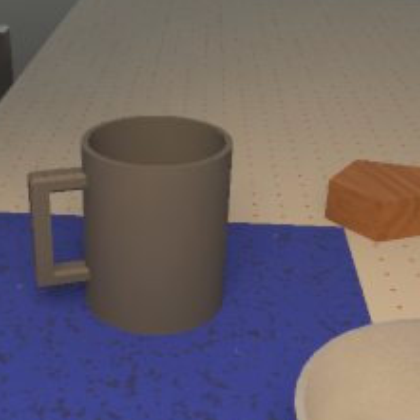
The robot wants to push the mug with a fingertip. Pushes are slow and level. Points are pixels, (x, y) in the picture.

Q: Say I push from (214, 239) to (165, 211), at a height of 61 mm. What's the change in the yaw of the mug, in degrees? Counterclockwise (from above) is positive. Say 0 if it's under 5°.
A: 0
